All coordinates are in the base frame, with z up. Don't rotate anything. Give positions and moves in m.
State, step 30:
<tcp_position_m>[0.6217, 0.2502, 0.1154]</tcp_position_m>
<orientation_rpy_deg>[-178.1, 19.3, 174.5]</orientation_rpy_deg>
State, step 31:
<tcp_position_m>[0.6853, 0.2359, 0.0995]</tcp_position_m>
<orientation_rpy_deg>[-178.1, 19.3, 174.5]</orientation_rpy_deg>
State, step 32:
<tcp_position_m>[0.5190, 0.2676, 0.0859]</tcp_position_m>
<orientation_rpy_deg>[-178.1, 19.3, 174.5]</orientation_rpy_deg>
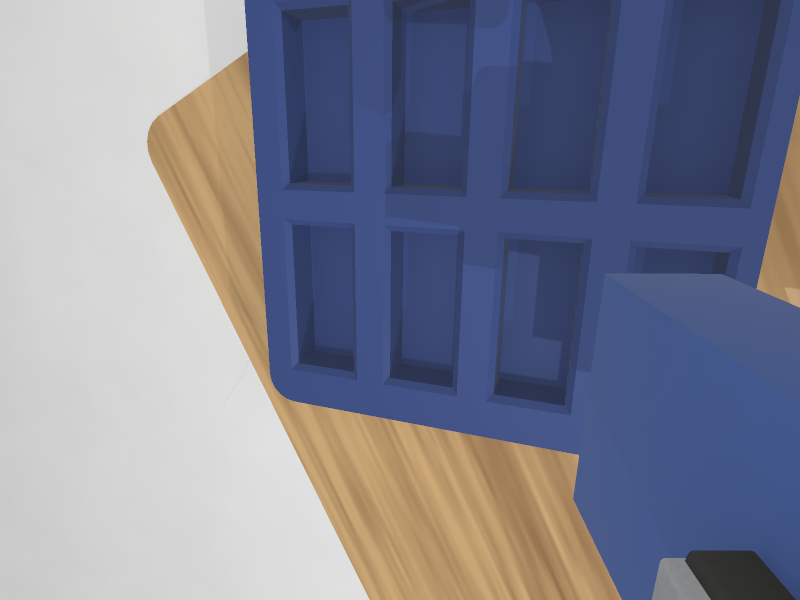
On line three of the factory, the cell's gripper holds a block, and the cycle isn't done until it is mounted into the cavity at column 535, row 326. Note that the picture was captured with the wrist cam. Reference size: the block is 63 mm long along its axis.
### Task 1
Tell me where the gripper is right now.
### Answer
[0.5190, 0.2676, 0.0859]
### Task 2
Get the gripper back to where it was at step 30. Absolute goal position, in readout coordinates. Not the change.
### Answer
[0.6217, 0.2502, 0.1154]
